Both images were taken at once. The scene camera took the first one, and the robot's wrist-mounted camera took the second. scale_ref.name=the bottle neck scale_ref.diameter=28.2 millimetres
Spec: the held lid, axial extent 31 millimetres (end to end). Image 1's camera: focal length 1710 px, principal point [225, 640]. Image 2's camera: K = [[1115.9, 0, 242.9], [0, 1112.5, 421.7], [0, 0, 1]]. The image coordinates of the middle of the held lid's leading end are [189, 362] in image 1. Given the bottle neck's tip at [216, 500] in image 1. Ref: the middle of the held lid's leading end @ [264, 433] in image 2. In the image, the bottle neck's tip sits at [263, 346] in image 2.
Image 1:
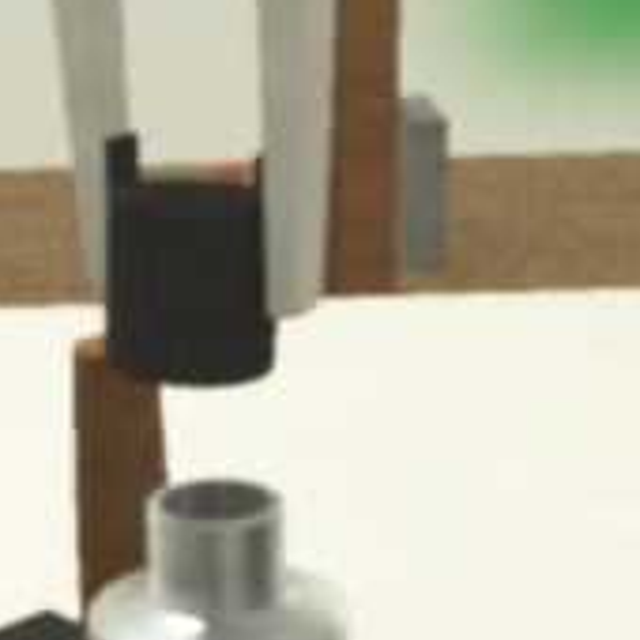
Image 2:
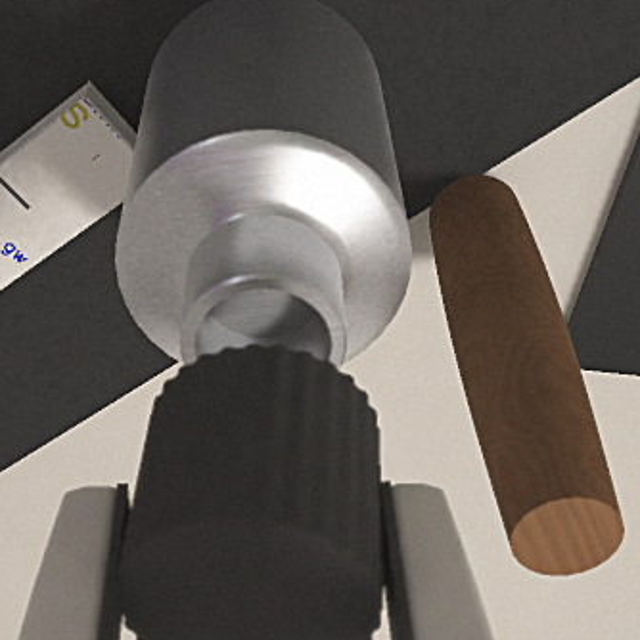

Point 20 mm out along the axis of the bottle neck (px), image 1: [213, 405]
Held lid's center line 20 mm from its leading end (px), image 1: [194, 258]
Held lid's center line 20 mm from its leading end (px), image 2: [254, 538]
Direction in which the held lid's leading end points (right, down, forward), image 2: [0.08, -0.67, 0.74]
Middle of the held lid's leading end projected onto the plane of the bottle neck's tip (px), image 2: [264, 313]
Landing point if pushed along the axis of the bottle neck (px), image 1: [194, 510]
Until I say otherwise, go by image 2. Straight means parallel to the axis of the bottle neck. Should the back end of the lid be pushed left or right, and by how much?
Right, 3.6°
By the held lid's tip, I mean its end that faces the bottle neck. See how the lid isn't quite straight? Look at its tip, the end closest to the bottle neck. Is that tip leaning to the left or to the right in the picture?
Right
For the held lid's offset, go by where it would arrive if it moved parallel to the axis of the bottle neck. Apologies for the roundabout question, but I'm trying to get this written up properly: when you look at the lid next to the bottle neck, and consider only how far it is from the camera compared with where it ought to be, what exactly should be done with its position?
Move it farther from the camera
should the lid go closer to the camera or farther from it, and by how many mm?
farther from the camera, 6.8 mm
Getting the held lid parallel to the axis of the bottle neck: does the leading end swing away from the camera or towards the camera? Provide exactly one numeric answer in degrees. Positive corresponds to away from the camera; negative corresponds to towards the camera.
2.5
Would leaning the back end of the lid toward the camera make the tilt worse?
No
